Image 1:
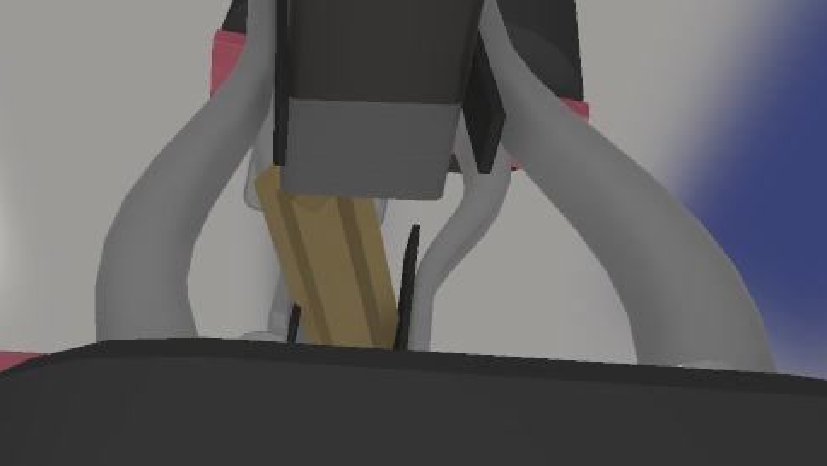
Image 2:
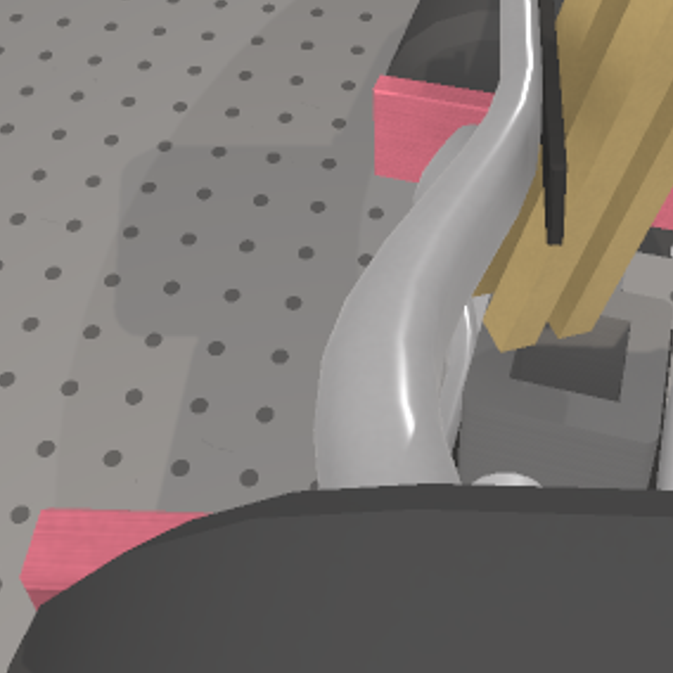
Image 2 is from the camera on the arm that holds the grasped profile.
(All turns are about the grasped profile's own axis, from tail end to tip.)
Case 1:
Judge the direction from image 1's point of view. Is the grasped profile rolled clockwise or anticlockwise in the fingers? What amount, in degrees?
Clockwise, 28 deg

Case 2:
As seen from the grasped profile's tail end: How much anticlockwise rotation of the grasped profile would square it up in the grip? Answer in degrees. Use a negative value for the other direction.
-28

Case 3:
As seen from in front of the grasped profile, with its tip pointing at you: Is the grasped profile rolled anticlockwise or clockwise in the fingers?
Clockwise

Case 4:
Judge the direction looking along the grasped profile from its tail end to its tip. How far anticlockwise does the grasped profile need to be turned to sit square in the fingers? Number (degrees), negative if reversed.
-28
